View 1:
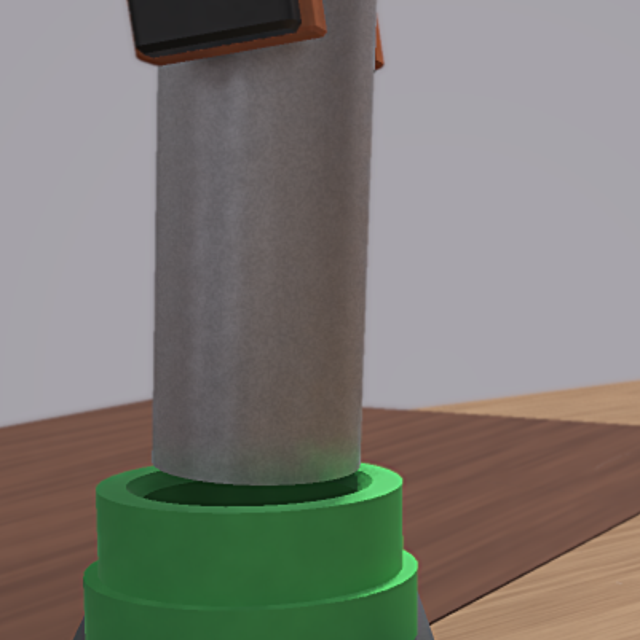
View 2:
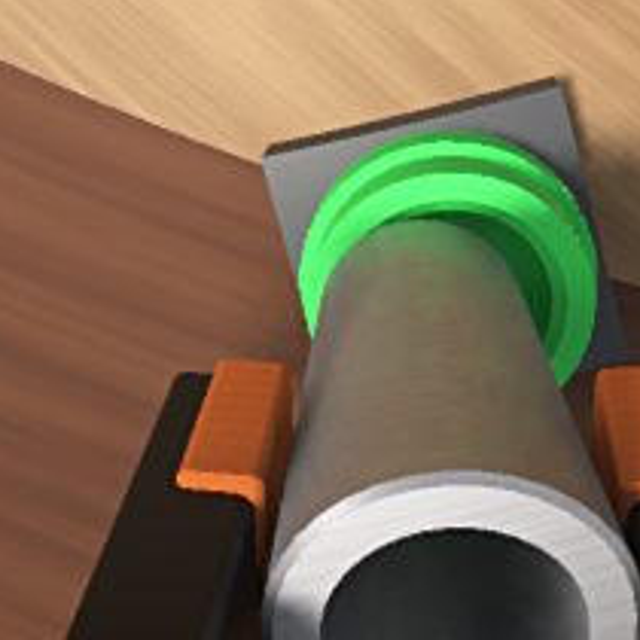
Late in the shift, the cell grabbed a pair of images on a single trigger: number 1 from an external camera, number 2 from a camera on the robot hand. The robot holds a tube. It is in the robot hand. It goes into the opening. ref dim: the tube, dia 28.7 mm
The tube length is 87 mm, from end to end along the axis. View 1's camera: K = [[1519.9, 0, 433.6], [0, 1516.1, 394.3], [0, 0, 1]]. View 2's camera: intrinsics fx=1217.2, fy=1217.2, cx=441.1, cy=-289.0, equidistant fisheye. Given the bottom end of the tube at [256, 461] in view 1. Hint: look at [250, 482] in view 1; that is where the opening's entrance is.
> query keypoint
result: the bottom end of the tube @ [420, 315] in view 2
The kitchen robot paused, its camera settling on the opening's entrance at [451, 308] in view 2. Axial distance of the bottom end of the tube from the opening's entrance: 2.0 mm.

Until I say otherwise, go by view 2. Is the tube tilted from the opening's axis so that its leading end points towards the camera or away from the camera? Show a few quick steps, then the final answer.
If it were straight, the tube would be seen about 20° from end-on
It's seen about 17° from end-on
Its tail end leans 20 - 17 = 3° towards the camera, so its leading end points away from the camera
Answer: Away
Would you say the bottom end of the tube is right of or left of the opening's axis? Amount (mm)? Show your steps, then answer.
Leading end at [420, 315], opening at [451, 308]
Gap along the axis ≈ 2.0 mm
Pushed straight in, it lands at [420, 310]
Its miss has a component of 30.9 px left
Scale that way ≈ 7.04 px/mm
Offset = 30.9 / 7.04 = 4.4 mm
Answer: 4.4 mm left
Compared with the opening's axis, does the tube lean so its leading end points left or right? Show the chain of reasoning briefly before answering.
Leading end at [420, 315]
50 mm back along its center line: [434, 452]
If it were straight, that would be at [420, 474]
The difference has a component of 15.2 px right
At about 9.84 px/mm, that's 15.2 / 9.84 = 1.5 mm
Its tail end leans asin(1.5 / 50) = 2° that way, so its leading end points left
Answer: Left
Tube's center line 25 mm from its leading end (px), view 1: [261, 282]
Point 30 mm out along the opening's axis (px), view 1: [246, 261]
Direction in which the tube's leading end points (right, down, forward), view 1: [-0.04, 0.99, 0.16]
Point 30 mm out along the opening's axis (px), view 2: [457, 390]
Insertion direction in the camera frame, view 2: [-0.02, 0.14, 0.99]
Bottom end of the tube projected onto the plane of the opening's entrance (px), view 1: [257, 476]
